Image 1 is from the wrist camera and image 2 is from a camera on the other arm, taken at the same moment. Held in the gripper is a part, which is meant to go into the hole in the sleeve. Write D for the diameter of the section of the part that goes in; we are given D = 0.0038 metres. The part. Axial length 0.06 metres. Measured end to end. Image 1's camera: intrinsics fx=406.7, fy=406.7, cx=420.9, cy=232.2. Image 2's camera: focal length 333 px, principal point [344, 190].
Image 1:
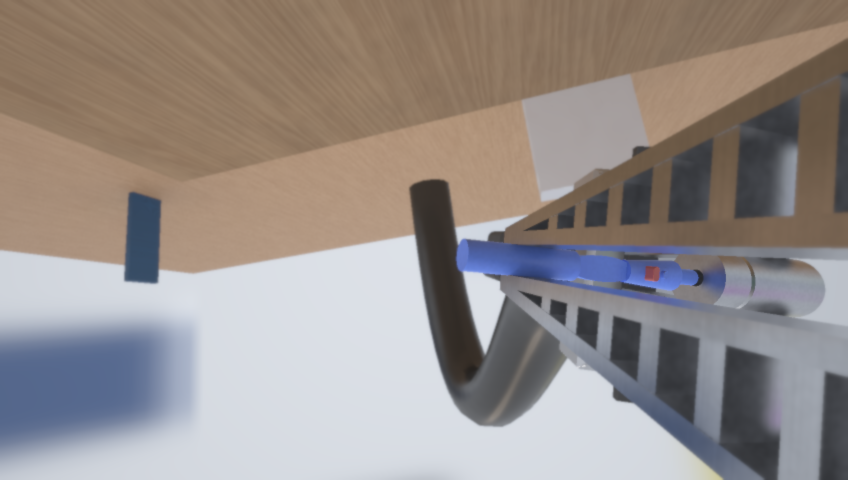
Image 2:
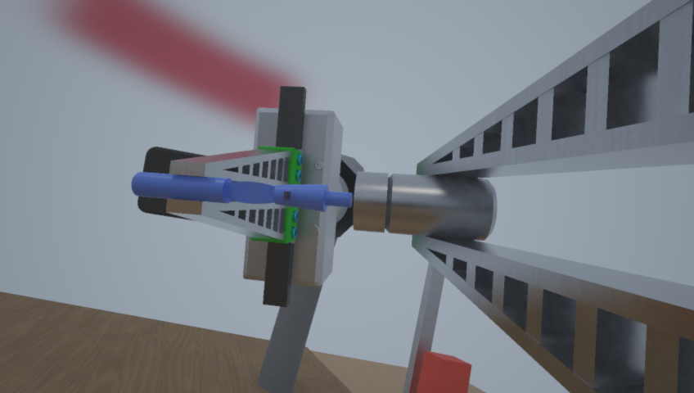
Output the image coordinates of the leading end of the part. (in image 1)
[691, 277]
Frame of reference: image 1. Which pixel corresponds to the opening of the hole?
[695, 277]
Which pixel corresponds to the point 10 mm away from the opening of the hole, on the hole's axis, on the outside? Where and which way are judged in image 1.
[662, 274]
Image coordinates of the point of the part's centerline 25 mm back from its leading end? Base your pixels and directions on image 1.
[605, 269]
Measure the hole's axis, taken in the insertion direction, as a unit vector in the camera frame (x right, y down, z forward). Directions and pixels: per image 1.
[0.96, 0.11, 0.24]
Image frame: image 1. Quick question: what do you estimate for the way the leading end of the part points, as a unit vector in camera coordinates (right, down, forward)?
[0.96, 0.11, 0.24]
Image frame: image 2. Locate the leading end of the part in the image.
[351, 200]
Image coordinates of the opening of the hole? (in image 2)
[356, 200]
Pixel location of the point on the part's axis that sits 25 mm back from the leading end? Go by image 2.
[259, 193]
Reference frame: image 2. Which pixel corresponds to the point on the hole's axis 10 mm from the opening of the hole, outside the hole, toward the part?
[318, 198]
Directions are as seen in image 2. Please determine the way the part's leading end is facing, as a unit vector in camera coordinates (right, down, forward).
[0.99, 0.07, -0.12]
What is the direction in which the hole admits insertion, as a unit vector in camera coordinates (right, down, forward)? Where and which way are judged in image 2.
[0.99, 0.07, -0.12]
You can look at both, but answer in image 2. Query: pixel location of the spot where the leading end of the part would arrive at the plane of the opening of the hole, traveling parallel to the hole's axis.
[356, 200]
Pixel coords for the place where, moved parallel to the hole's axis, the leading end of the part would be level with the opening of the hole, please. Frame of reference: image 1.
[696, 278]
